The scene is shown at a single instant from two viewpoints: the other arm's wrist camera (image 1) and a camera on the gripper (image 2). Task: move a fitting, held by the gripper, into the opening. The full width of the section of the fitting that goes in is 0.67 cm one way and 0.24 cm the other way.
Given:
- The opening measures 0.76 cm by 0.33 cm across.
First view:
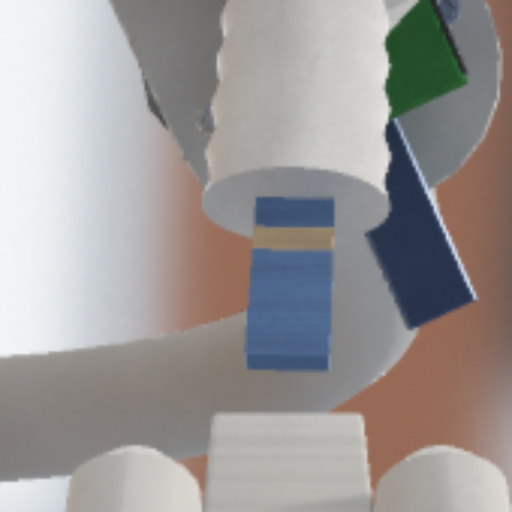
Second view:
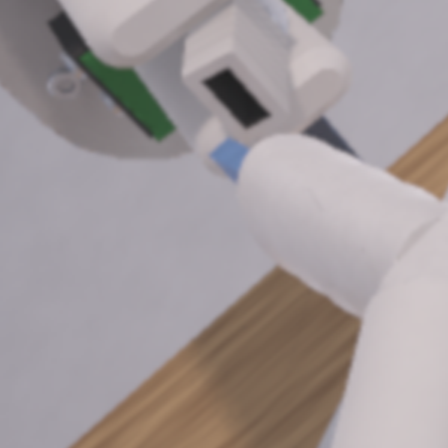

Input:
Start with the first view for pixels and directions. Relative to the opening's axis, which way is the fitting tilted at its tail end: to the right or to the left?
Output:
right
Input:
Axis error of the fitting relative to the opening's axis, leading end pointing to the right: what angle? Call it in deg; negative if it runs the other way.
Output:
-3
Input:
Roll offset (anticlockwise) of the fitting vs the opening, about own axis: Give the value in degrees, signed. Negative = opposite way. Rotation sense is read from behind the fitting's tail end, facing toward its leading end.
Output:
-1
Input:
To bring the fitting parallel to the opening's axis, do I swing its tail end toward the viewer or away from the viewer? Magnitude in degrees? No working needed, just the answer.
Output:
away, 32 degrees
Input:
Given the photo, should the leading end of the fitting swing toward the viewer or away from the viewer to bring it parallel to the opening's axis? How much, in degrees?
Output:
toward, 32 degrees
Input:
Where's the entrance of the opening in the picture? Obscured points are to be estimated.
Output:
(287,452)
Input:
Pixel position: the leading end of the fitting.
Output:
(287,363)
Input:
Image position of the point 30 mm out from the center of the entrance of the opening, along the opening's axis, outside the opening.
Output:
(287,278)
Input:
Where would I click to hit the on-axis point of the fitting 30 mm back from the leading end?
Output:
(301,83)
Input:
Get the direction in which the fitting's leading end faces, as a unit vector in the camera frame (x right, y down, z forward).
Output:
[-0.04, 0.82, -0.57]
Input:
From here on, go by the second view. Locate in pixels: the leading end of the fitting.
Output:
(238,168)
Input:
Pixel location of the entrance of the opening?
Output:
(237,99)
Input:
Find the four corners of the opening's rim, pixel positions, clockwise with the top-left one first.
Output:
(200,81), (228,66), (272,115), (245,130)
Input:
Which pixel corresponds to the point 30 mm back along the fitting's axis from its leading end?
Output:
(393,257)
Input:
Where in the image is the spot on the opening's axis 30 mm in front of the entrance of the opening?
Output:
(230,292)
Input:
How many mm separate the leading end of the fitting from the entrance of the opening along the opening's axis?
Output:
12.5 mm
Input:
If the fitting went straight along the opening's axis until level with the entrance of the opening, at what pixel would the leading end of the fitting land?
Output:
(240,97)
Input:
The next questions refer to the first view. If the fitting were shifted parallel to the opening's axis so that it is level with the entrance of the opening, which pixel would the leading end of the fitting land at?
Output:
(287,447)
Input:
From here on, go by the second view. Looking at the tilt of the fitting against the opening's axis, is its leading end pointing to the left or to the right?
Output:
left
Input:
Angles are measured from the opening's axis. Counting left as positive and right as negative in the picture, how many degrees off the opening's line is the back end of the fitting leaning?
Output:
-23°
